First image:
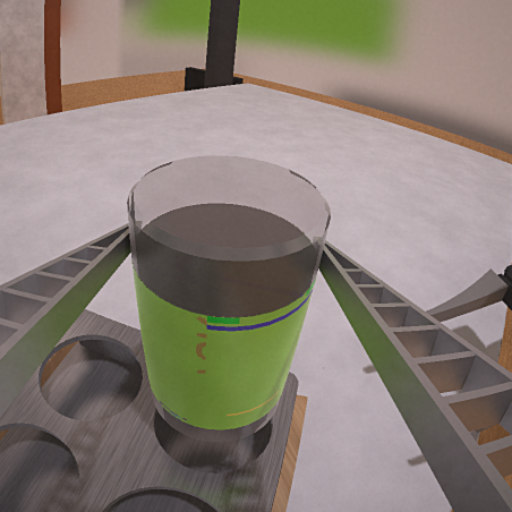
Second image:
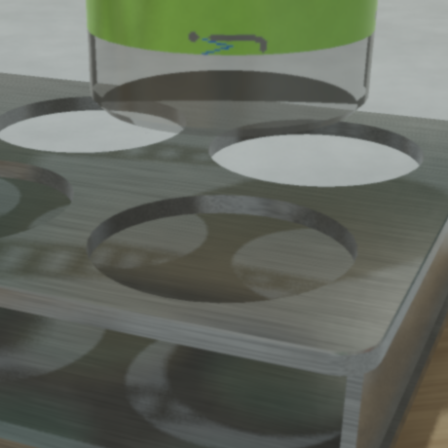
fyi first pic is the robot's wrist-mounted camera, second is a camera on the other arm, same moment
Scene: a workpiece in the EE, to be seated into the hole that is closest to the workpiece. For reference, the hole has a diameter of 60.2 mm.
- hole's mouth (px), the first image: (213, 420)
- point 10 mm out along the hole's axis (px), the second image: (222, 199)
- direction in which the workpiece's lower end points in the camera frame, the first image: [-0.09, 0.91, 0.41]
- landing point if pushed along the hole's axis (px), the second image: (225, 242)
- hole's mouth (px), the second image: (221, 242)
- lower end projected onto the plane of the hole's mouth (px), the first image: (213, 418)

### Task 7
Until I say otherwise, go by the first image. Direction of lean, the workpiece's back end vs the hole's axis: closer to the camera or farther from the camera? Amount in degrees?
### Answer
0°
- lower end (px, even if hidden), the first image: (215, 388)
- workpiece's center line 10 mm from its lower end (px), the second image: (229, 49)
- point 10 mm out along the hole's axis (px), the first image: (214, 411)
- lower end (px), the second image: (228, 99)
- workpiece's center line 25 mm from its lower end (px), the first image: (218, 356)
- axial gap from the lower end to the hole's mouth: 31.7 mm

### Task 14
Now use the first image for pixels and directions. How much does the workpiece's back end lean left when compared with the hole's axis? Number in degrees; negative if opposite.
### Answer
0

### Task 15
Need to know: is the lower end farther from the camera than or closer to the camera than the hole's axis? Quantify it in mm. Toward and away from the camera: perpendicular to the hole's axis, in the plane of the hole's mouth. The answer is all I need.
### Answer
1.0 mm farther

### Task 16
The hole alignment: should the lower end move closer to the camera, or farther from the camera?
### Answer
closer
